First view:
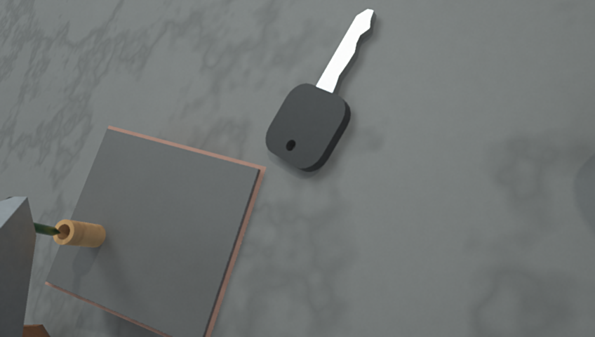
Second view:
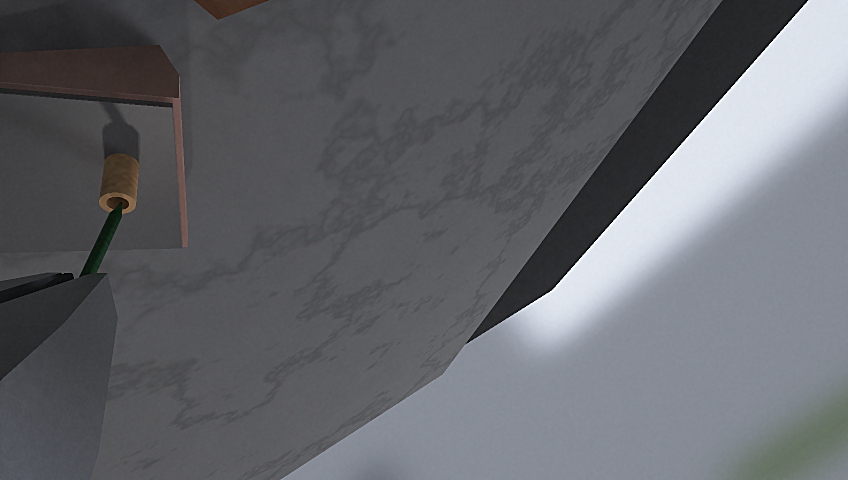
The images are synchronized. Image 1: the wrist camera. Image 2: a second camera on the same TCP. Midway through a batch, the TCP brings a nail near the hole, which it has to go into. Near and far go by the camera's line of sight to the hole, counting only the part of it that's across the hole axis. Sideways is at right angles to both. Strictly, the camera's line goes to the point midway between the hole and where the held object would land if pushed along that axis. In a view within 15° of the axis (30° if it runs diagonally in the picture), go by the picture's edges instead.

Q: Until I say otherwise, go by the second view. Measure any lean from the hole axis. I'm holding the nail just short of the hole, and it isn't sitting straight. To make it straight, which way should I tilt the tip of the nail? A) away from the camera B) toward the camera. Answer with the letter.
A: A

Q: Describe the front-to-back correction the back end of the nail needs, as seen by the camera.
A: Leaning toward the camera

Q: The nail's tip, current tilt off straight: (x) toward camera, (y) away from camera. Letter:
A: x

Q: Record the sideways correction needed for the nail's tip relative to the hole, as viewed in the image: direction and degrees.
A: Left, 13°

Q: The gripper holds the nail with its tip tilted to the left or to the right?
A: The tip is tilted to the right.

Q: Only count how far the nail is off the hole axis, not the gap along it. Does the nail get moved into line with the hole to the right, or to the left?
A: left

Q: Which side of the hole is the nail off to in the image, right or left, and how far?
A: Right, 0.8 mm

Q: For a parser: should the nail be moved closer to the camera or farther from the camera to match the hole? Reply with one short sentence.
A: It should be moved farther from the camera.

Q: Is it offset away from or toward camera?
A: Toward
